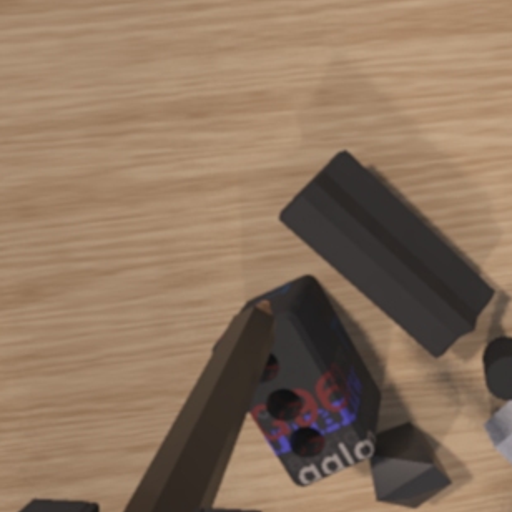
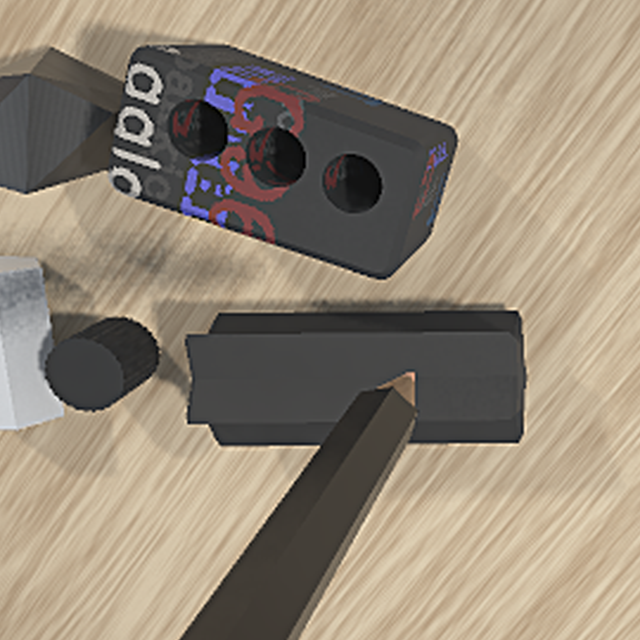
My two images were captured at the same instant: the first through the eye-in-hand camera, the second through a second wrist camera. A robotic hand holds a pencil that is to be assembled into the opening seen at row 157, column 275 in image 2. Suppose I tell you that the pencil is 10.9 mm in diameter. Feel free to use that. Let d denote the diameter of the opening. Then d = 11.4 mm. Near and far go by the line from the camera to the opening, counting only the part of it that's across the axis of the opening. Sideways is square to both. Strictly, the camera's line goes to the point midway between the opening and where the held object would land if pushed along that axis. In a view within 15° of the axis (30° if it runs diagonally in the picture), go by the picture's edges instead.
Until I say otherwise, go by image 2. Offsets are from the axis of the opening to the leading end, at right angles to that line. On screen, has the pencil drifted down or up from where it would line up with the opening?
Down
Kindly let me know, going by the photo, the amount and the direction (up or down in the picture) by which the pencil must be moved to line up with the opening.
Up, 34.2 mm
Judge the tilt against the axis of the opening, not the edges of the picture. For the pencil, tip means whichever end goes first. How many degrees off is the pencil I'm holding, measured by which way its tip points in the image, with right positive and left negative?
2°
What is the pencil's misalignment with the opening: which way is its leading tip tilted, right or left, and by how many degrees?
Right, 2 degrees
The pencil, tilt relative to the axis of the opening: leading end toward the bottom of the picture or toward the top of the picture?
Up
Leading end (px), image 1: [266, 302]
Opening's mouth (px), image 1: [284, 404]
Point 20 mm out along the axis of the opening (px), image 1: [270, 437]
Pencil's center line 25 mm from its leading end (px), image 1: [250, 337]
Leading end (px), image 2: [411, 374]
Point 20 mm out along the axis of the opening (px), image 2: [239, 169]
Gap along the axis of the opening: 2.94 cm
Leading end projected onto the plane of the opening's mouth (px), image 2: [439, 330]
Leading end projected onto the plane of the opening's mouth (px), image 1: [288, 269]
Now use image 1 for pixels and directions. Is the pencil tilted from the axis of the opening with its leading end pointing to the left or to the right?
Left
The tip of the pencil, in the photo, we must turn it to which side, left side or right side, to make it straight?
right
